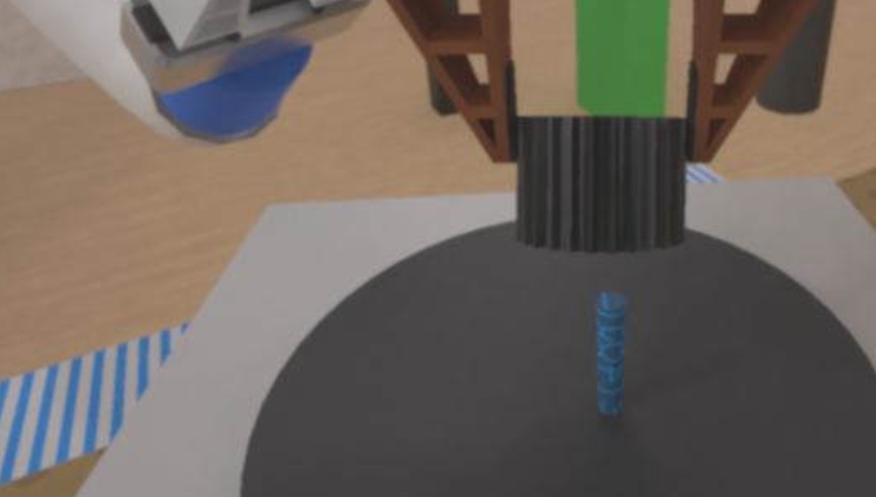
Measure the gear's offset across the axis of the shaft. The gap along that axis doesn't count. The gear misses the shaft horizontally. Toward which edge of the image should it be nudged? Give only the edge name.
right

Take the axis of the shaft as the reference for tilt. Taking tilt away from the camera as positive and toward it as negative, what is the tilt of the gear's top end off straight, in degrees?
+25°

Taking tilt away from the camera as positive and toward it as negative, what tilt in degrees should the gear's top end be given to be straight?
-25°

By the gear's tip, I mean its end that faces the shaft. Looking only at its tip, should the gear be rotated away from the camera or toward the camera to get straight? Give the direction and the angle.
Away from the camera, 25°

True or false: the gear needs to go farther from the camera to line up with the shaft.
True

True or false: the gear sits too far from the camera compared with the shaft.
False

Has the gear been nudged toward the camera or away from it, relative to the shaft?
Toward it
